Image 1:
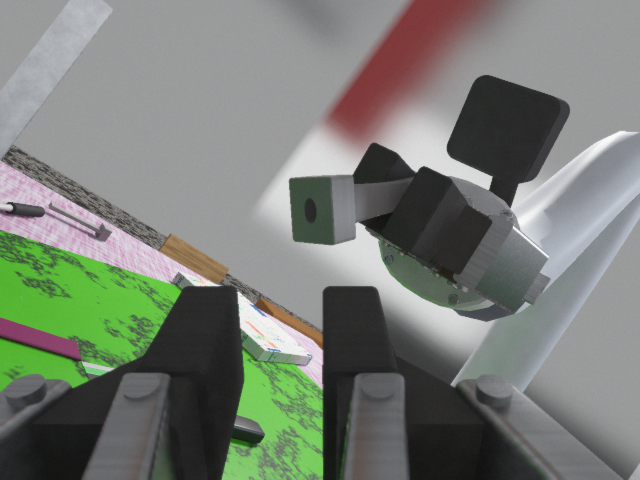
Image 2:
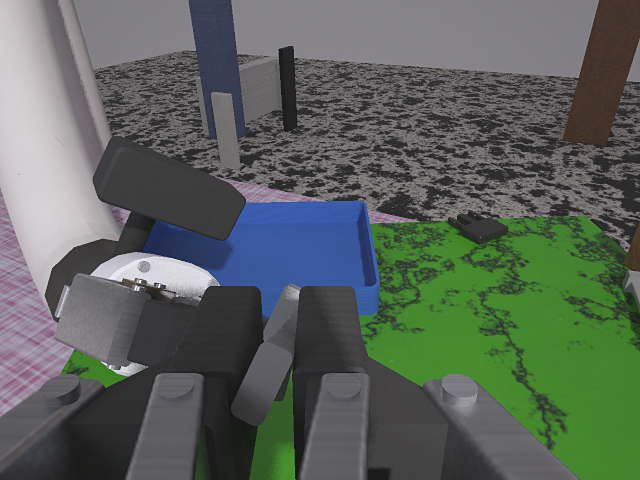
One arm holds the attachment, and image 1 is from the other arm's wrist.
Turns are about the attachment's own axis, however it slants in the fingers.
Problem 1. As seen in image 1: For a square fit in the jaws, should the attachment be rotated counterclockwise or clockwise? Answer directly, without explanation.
Clockwise
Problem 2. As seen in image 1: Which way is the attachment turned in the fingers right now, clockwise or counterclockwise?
Counterclockwise
